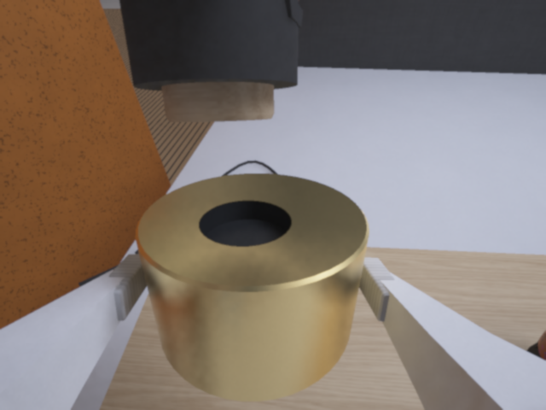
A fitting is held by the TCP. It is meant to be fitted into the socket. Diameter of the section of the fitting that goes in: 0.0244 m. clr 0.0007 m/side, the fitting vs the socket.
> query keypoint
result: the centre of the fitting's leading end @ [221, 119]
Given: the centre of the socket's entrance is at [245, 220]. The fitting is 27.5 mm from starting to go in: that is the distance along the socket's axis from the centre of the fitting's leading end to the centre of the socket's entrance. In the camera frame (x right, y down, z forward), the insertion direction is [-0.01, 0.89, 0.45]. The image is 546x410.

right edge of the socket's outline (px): [290, 217]

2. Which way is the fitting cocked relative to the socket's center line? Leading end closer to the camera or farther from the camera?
closer

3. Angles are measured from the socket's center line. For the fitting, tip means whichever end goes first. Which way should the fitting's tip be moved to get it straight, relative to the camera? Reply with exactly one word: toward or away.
away
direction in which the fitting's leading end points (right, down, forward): [0.02, 0.95, 0.32]
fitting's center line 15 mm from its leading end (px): [216, 47]
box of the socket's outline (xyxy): [198, 200, 291, 246]
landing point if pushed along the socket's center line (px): [228, 222]
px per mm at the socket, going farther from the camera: 1.8
